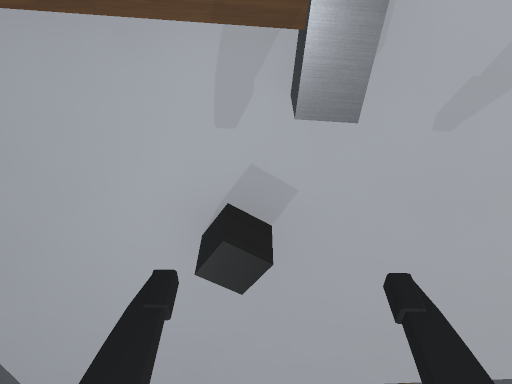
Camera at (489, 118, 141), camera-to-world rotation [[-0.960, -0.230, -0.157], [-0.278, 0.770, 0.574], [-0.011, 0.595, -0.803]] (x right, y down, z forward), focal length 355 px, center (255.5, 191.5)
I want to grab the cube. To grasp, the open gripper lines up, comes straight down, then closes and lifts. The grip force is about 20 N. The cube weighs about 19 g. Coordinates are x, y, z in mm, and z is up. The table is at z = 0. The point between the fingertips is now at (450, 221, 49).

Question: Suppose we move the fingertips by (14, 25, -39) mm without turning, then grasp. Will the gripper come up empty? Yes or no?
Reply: No

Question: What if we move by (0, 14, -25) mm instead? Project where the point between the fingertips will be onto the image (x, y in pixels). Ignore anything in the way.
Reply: (269, 254)

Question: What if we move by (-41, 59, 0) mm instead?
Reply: (321, 366)

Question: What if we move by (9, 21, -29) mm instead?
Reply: (247, 253)
